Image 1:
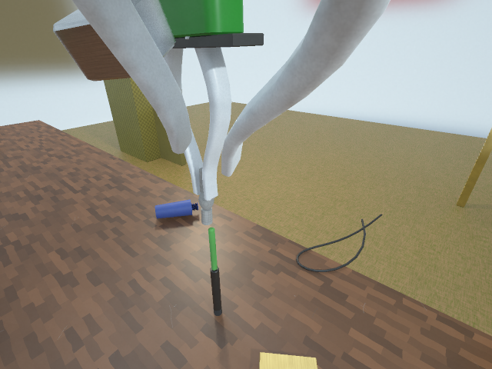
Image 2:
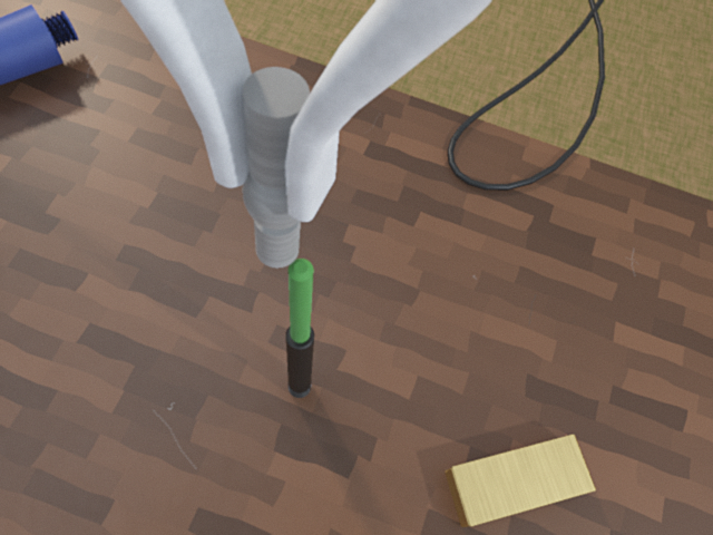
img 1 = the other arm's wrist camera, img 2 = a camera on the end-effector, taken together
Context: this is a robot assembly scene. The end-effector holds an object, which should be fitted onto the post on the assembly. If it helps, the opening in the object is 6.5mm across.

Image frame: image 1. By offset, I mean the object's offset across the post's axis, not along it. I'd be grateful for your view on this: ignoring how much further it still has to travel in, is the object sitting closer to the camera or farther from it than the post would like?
farther
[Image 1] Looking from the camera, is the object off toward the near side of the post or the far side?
Far side
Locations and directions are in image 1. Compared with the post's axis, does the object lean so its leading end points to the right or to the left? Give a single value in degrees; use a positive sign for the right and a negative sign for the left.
-3
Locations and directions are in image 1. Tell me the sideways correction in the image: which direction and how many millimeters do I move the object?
Right, 4 mm
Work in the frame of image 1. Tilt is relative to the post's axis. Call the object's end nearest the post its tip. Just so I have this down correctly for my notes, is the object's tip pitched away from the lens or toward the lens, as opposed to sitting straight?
Toward
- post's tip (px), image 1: (211, 228)
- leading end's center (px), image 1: (207, 222)
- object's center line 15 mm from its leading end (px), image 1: (206, 208)
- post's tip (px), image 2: (300, 267)
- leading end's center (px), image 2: (277, 249)
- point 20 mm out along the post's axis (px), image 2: (301, 229)
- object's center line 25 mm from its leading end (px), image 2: (277, 191)
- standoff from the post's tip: 3 mm
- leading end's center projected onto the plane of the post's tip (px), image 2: (277, 255)
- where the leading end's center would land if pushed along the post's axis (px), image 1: (207, 225)
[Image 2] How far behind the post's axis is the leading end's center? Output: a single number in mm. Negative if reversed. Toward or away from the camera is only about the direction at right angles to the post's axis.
4
